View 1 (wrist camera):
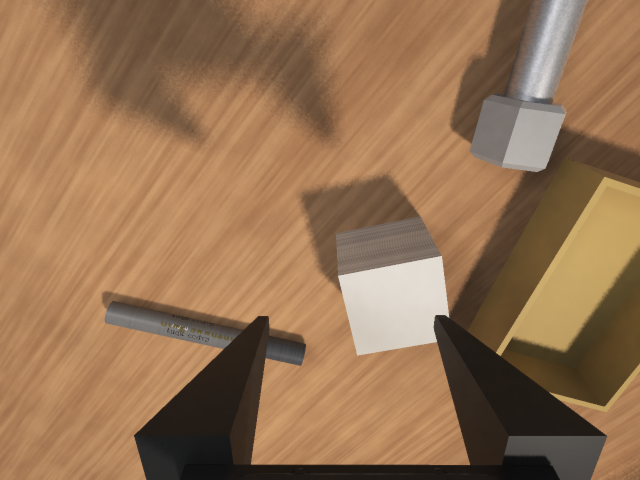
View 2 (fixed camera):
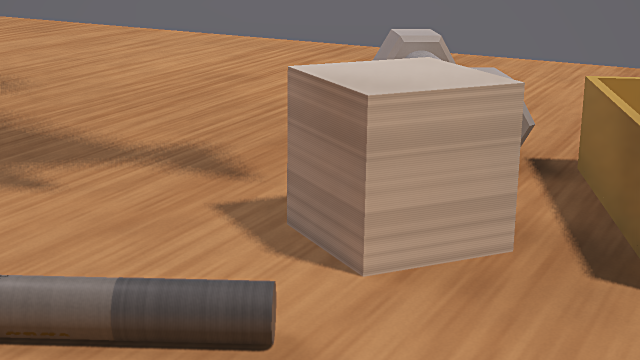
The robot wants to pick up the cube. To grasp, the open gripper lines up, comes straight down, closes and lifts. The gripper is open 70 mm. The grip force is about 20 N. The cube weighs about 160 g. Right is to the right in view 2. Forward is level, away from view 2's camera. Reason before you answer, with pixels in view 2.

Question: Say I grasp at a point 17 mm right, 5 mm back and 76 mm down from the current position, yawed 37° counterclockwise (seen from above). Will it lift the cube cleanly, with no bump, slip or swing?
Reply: Open fingertips: (276, 158) and (400, 122)
Their height above the table: 30 mm
Way in: clear.
The fingers overlap it by 25 mm from their tips.
They meet a corner or a slope.
That's too steep for friction to hold.
Answer: No.
